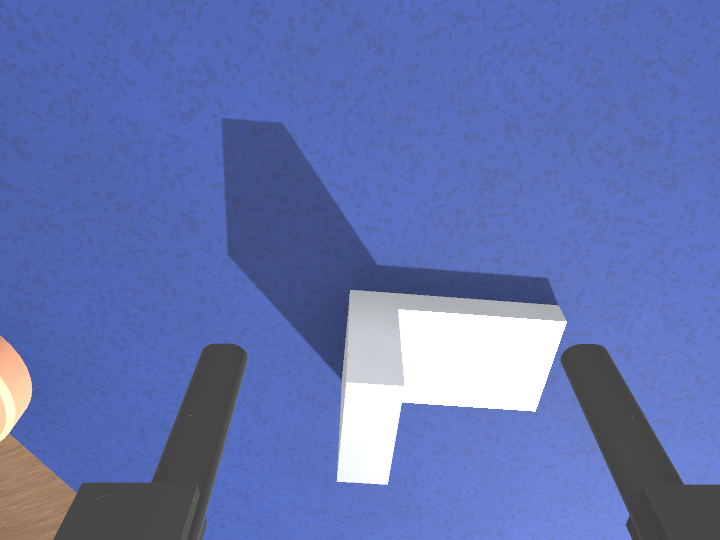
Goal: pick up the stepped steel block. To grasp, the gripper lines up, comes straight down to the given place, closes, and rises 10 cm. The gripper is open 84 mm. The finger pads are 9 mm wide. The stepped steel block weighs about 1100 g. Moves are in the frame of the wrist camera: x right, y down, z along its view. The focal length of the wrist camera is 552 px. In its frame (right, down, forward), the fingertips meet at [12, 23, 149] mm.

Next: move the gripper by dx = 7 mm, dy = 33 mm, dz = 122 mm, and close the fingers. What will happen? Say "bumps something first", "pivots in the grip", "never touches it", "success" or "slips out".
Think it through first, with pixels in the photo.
Open fingertips: [312, 383] and [484, 383]
Their height above the table: 20 mm
Way in: clear.
The fingers overlap it by 44 mm from their tips.
Width at the pads: 22 mm
Once gripped, the pads press on it head-on.
Weight: about 1100 g
Center of mass: [412, 370], 25 mm horizontally from the middle of where it's gripped
The pads can hold that.
Answer: success

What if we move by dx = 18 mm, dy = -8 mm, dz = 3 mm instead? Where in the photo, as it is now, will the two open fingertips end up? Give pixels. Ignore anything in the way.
[317, 324] and [622, 324]

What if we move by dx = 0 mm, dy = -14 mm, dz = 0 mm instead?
[248, 301] and [559, 301]

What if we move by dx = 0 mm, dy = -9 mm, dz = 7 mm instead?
[253, 320] and [550, 320]

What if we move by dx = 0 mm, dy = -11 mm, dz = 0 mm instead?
[248, 312] and [559, 312]
